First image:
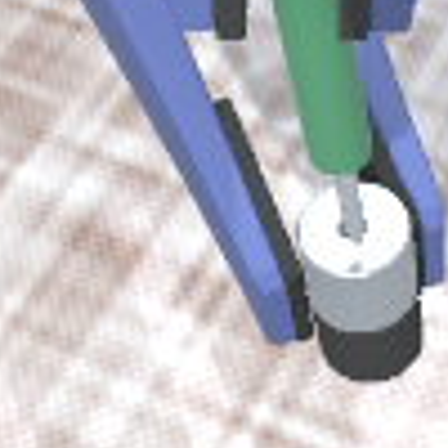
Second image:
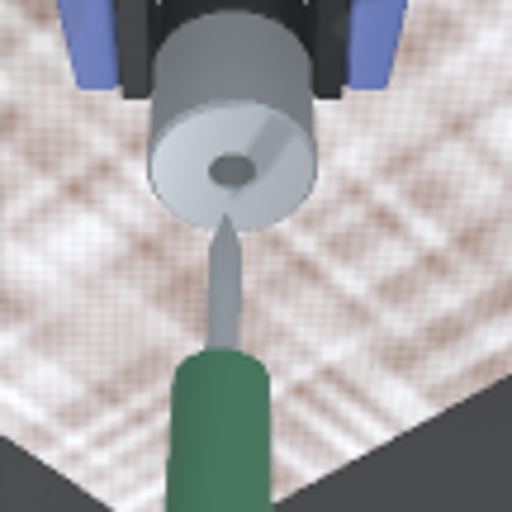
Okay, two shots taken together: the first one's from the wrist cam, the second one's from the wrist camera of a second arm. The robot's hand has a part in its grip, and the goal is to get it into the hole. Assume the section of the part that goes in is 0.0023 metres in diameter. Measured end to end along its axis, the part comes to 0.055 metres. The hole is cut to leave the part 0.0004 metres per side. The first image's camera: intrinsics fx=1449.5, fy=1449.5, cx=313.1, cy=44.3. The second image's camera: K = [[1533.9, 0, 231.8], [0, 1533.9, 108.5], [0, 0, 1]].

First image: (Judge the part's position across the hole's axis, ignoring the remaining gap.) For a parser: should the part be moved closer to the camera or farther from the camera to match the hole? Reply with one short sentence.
It should be moved farther from the camera.

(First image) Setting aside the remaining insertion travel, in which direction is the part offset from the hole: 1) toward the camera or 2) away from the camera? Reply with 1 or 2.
1

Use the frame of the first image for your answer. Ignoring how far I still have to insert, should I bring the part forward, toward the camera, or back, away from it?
I should bring it back.
